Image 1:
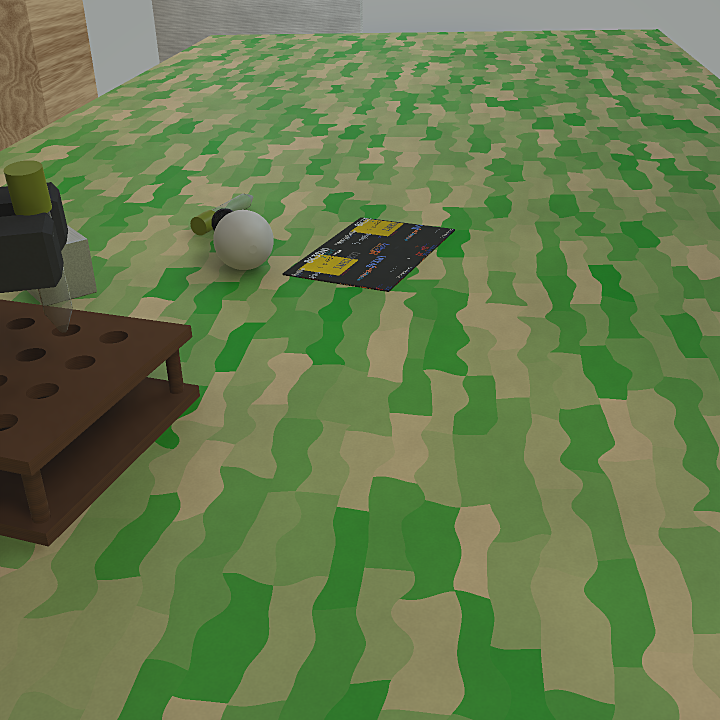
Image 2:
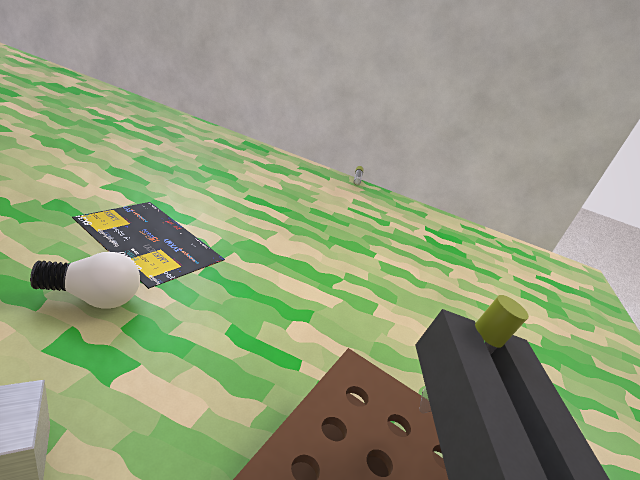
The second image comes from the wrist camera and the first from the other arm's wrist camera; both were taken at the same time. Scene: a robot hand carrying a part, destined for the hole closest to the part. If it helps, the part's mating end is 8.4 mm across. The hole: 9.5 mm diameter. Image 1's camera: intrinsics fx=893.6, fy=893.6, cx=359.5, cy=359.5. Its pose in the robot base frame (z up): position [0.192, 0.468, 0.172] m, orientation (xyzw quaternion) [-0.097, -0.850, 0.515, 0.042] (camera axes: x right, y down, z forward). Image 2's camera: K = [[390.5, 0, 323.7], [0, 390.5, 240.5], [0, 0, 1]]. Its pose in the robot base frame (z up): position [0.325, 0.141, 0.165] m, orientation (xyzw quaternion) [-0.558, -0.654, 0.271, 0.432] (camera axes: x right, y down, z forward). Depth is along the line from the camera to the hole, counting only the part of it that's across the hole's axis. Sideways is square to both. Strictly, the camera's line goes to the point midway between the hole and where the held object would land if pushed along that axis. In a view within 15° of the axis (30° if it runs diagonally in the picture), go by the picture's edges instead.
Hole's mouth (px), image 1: (79, 362)
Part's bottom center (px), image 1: (63, 330)
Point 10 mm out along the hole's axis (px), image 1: (74, 334)
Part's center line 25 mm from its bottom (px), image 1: (45, 259)
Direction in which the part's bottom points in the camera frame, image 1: [0.01, 0.81, 0.58]
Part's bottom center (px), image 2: (421, 410)
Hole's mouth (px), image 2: (399, 425)
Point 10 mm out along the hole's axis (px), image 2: (408, 408)
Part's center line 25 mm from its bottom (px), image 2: (460, 366)
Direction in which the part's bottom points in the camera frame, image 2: [-0.39, 0.79, 0.47]
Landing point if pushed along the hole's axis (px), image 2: (408, 432)
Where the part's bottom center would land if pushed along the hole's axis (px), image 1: (71, 368)

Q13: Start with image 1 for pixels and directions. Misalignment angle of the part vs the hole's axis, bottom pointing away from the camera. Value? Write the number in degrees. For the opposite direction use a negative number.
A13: 8
